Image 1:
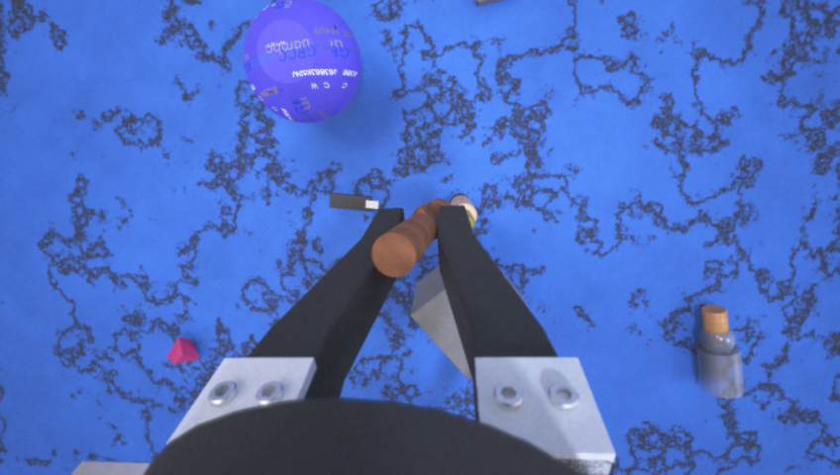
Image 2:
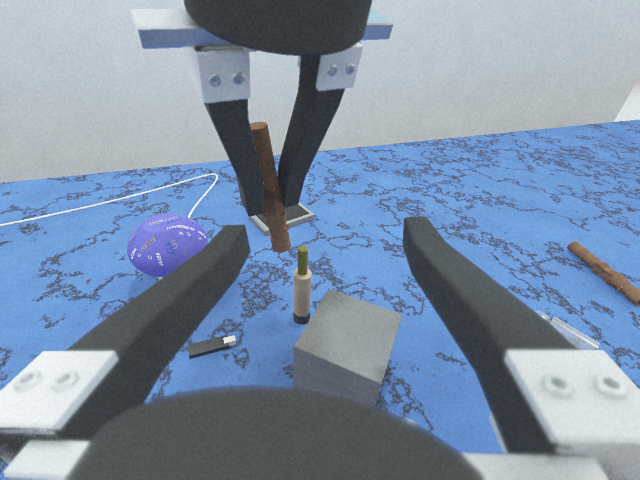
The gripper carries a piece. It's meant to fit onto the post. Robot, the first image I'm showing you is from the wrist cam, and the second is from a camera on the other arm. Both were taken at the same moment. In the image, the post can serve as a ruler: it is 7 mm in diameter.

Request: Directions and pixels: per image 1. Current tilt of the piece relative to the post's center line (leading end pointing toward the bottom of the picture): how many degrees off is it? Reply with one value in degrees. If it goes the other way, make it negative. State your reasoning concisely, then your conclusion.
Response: Leading end at (439,211)
50 mm back along its center line: (417,232)
If it were straight, that would be at (438,235)
The difference has a component of 2.4 px toward the top of the picture
At about 3.08 px/mm, that's 2.4 / 3.08 = 0.8 mm
Its back end leans asin(0.8 / 50) = 1° that way, so its leading end points toward the bottom of the picture
So: 1
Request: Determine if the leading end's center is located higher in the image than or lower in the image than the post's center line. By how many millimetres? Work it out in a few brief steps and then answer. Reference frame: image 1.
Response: Leading end at (439,211), post at (467,223)
Gap along the axis ≈ 0.9 mm
Pushed straight on, it lands at (439,211)
Its miss has a component of 11.5 px toward the top of the picture
Scale that way ≈ 2.18 px/mm
Offset = 11.5 / 2.18 = 5.3 mm
So: Higher, 5.3 mm
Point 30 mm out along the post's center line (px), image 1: (473,237)
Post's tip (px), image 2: (302,248)
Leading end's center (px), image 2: (281,246)
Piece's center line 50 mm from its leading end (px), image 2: (267,178)
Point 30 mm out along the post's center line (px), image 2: (303,208)
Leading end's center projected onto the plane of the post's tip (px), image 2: (281,248)
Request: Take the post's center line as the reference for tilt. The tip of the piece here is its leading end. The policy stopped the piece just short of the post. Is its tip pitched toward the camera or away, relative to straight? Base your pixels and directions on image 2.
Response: Its tip is pitched away from the camera.
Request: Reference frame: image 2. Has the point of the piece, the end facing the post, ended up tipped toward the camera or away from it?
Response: Away from it
